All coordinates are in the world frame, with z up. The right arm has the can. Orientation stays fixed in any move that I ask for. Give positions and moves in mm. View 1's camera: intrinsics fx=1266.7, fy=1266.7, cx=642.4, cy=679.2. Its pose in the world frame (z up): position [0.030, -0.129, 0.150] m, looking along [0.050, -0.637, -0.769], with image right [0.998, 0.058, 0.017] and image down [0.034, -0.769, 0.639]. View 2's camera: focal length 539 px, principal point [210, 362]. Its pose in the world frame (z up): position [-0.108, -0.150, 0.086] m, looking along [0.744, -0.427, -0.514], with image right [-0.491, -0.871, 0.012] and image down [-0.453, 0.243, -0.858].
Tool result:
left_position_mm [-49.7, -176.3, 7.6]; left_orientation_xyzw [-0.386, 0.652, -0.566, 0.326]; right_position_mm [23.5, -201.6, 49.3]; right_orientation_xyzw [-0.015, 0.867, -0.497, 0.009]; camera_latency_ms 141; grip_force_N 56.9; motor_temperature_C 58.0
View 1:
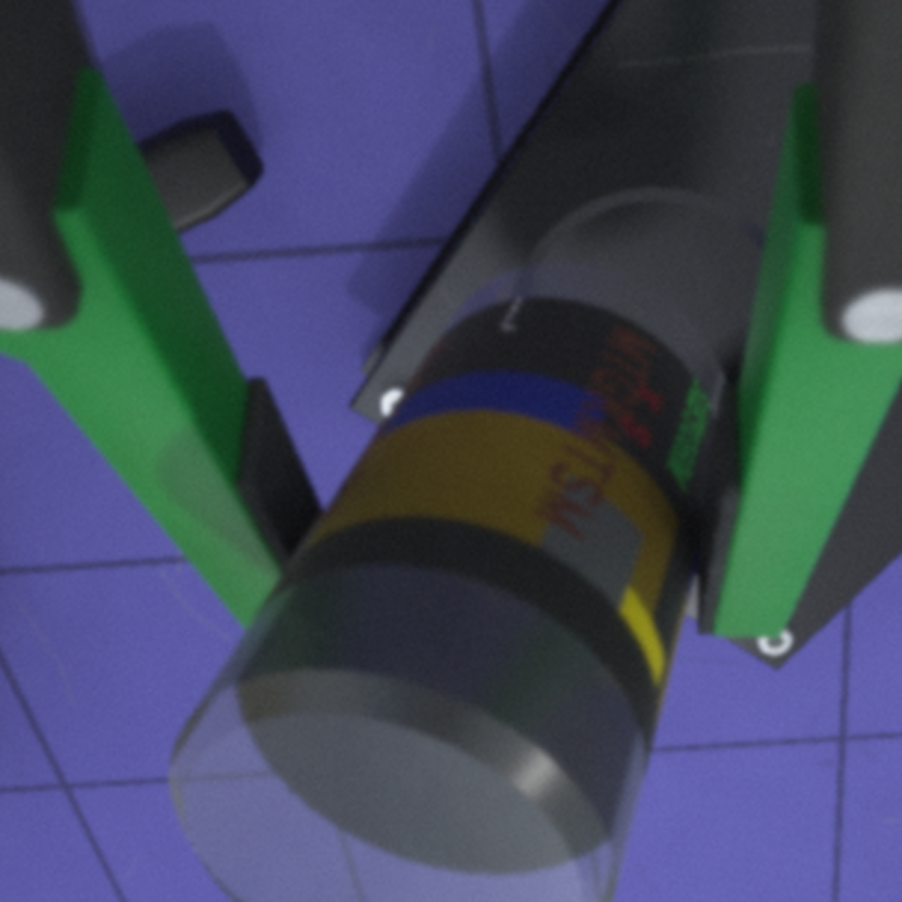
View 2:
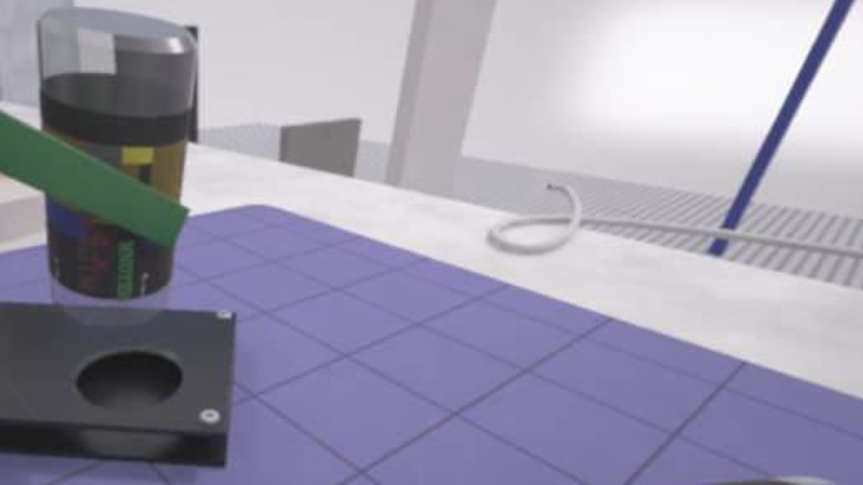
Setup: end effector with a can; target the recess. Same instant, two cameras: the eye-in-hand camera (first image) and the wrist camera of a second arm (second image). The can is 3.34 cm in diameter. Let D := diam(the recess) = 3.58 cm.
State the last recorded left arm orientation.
[-0.386, 0.652, -0.566, 0.326]
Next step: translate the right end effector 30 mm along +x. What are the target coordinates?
[53.5, -201.6, 49.3]
